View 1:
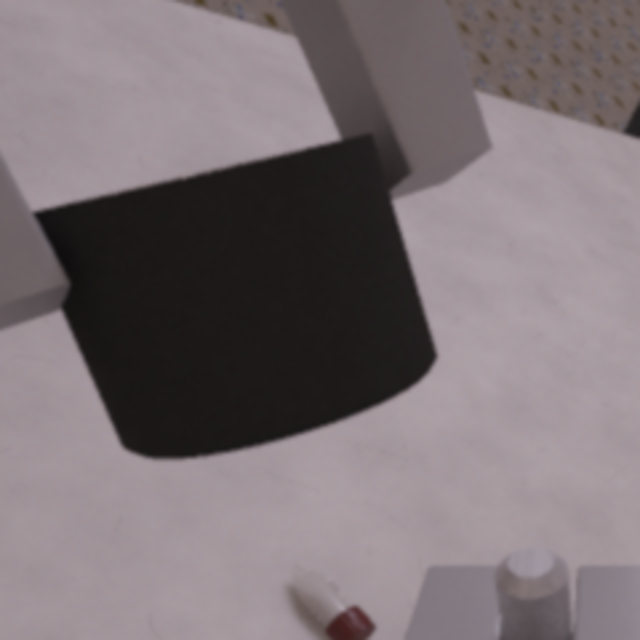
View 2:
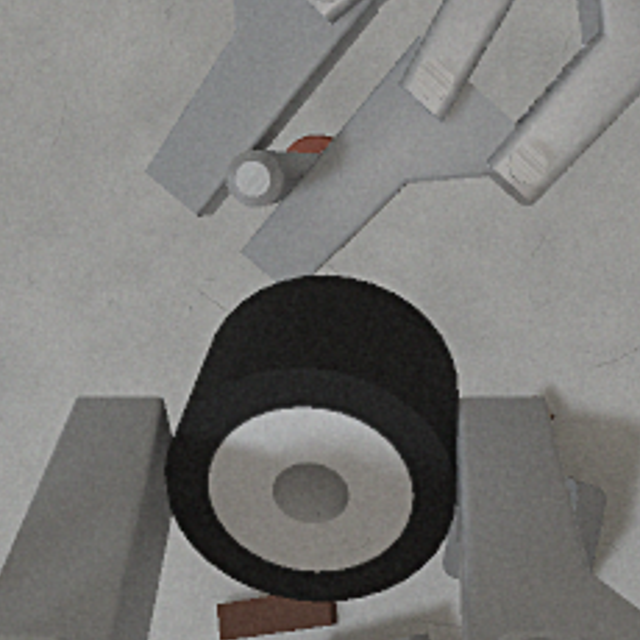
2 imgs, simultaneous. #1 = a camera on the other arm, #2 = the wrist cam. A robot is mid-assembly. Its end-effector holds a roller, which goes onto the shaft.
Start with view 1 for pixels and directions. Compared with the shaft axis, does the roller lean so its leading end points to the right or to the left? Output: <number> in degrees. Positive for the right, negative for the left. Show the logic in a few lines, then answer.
Leading end at (287, 402)
10 mm back along its center line: (246, 291)
If it were straight, that would be at (260, 299)
The difference has a component of 15.3 px to the left
At about 12.43 px/mm, that's 15.3 / 12.43 = 1.2 mm
Its rear end leans asin(1.2 / 10) = 7° that way, so its leading end points to the right
Answer: 7

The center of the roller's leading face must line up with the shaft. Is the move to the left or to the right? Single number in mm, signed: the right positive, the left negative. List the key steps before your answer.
Leading end at (287, 402), shaft at (530, 562)
Gap along the axis ≈ 9.7 mm
Pushed straight on, it lands at (310, 488)
Its miss has a component of 203.4 px to the left
Scale that way ≈ 11.14 px/mm
Offset = 203.4 / 11.14 = 18.3 mm
Answer: 18.3

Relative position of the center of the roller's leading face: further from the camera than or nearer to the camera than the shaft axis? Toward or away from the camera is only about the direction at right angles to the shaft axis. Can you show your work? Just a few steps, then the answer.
Leading end at (287, 402), shaft at (530, 562)
Gap along the axis ≈ 9.7 mm
Pushed straight on, it lands at (310, 488)
Its miss has a component of 109.8 px further from the camera
Scale that way ≈ 6.82 px/mm
Offset = 109.8 / 6.82 = 16.1 mm
Answer: Further

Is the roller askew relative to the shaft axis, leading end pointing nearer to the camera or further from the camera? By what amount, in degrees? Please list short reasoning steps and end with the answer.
If it were straight, the roller would be seen about 59° from end-on
It's seen about 78° from end-on
Its rear end leans 78 - 59 = 19° further from the camera, so its leading end points nearer to the camera
Answer: Nearer, 19 deg
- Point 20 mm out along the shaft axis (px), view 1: (512, 363)
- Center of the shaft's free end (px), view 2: (252, 178)
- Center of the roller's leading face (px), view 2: (332, 386)
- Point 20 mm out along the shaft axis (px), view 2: (218, 182)
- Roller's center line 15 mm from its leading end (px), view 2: (316, 464)
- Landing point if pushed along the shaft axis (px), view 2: (340, 369)
